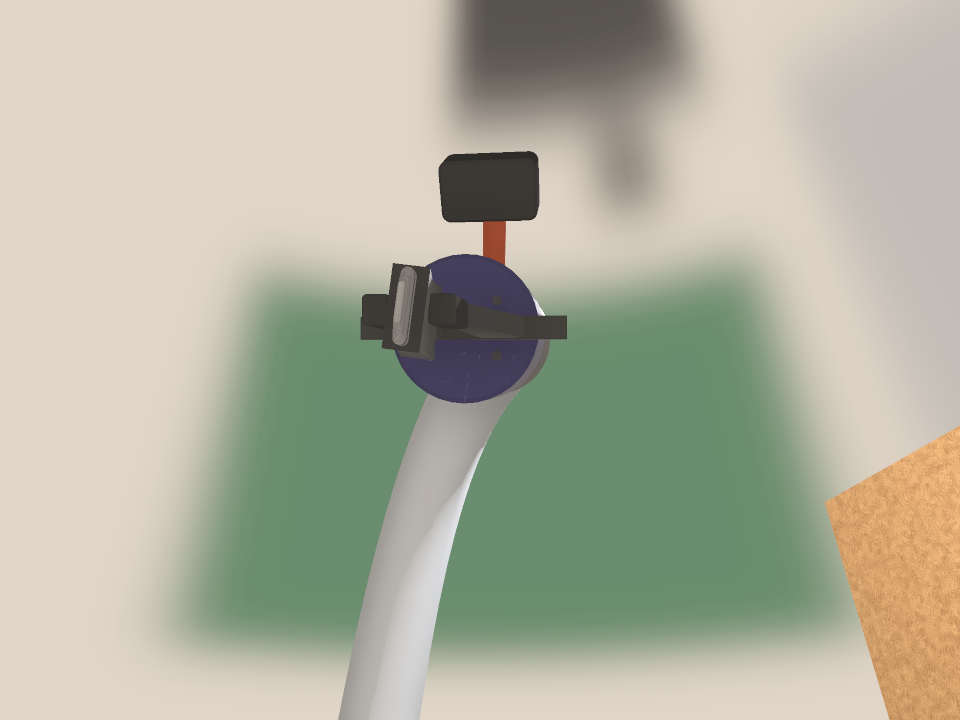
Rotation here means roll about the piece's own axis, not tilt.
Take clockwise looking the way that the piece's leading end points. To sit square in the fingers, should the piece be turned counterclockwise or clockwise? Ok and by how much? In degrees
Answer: clockwise, 7°
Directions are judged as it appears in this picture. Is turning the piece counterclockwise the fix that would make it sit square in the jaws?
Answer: yes
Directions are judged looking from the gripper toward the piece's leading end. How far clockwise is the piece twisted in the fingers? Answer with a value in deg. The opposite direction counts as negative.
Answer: -7
